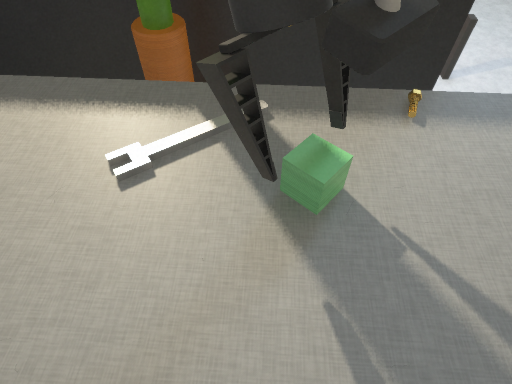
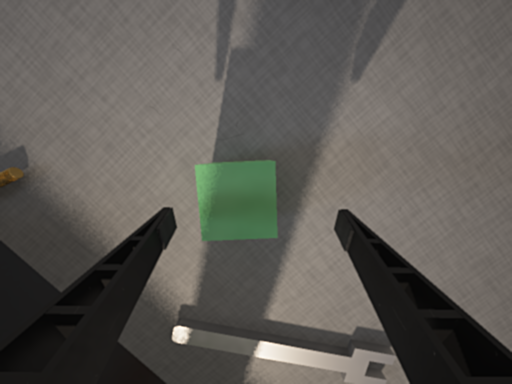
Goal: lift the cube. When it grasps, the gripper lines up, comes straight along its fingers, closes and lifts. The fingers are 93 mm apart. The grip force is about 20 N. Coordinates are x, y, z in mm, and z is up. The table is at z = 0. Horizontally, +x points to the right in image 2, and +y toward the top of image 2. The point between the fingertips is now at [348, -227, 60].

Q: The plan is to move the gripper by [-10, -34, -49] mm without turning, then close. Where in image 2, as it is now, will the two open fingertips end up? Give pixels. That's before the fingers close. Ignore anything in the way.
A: [188, 239] and [299, 240]

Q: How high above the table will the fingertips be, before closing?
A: 11 mm

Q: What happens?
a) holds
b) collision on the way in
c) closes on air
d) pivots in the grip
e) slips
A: c

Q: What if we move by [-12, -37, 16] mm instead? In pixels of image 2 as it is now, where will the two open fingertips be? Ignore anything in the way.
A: [145, 293] and [319, 295]

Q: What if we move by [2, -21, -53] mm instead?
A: [203, 222] and [312, 223]

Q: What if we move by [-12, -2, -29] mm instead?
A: [173, 208] and [302, 210]

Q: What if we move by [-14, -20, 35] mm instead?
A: [113, 286] and [330, 288]
